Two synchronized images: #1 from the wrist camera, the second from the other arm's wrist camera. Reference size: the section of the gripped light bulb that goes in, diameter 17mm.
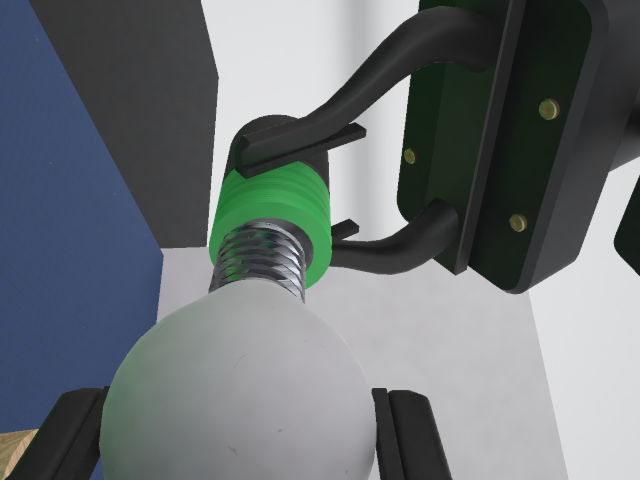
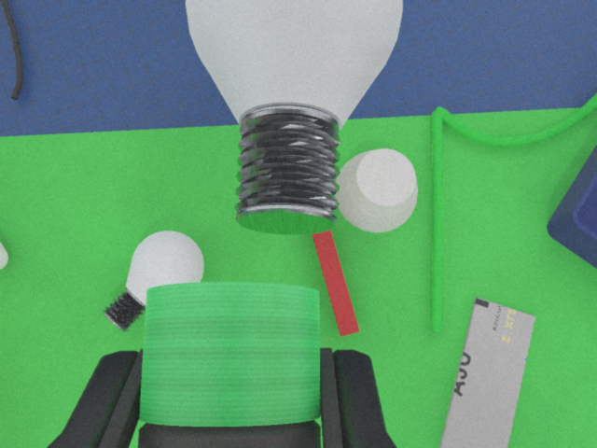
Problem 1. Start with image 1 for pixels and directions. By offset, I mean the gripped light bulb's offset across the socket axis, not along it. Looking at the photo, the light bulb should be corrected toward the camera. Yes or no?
No
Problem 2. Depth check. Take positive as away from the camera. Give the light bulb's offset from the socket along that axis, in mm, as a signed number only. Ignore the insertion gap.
-7.9
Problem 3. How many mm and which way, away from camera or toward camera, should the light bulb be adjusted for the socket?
7.9 mm away from the camera.
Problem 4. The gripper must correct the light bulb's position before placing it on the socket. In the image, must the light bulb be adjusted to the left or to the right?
To the right
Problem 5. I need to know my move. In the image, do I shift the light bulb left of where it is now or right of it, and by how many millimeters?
Right of it, 1.6 mm
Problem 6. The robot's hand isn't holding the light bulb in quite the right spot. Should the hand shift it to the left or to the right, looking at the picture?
It should shift it to the right.
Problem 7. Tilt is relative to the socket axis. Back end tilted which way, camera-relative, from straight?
Toward the camera.
